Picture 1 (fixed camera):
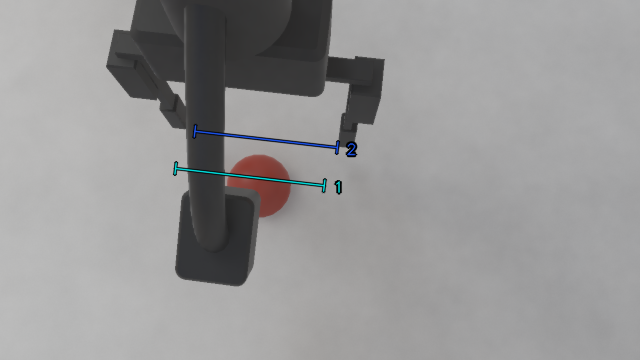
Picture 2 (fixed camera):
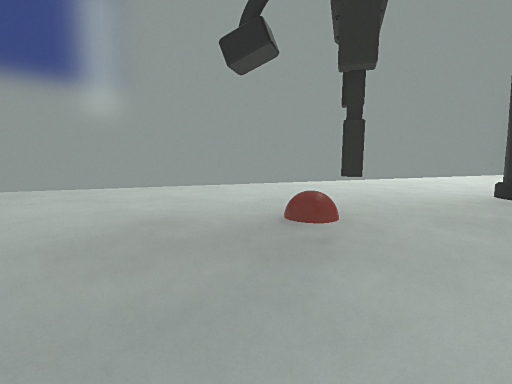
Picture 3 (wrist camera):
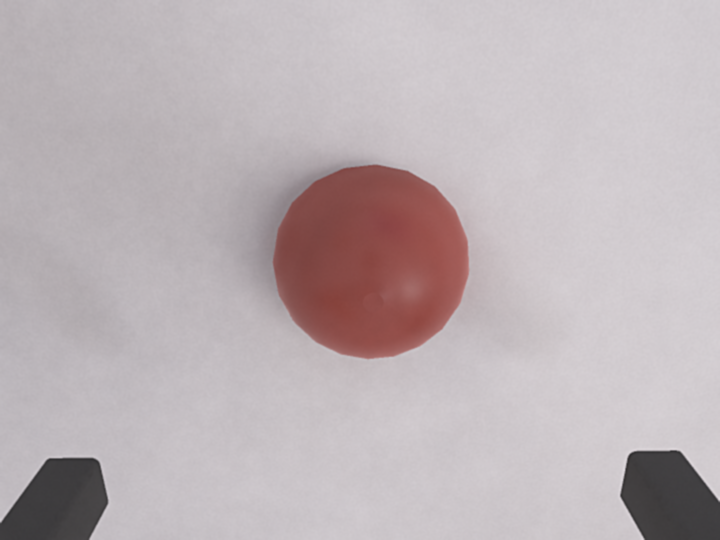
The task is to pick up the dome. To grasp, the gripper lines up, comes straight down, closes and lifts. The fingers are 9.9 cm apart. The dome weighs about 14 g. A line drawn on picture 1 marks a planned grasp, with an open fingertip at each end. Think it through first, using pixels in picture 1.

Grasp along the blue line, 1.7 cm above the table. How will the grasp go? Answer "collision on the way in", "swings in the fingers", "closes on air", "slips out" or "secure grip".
Open fingertips: (194, 131) and (337, 147)
Way in: clear.
Between the pads: nothing. They close 1.1 cm to the side of it.
Answer: closes on air
